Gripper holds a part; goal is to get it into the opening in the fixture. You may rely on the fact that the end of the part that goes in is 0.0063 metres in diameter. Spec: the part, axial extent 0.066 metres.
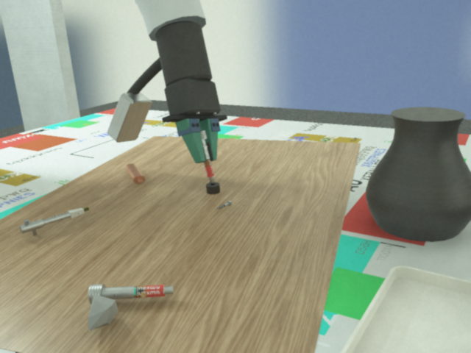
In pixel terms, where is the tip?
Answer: (212, 181)
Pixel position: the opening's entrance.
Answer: (212, 184)
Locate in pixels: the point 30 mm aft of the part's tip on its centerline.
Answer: (206, 159)
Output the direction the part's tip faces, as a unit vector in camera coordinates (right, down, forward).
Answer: [0.25, 0.96, 0.15]
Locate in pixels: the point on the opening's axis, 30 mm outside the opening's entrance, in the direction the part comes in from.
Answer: (211, 162)
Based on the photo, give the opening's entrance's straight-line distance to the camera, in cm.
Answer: 58.9 cm
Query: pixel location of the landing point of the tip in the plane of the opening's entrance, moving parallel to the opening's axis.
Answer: (212, 183)
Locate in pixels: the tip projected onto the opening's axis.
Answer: (212, 182)
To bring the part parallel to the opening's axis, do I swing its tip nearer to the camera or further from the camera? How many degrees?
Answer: Hard to tell from this view: somewhere between 3° nearer and 26° further. A closer look or another angle would help.
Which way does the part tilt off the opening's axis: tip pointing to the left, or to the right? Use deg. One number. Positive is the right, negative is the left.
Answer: 11
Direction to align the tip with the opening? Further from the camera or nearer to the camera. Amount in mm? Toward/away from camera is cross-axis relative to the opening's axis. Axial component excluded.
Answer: Unclear from this view: probably between 9.0 mm nearer and 7.0 mm further. A closer look or another angle would help.
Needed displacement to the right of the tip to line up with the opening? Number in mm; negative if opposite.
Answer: 0.4
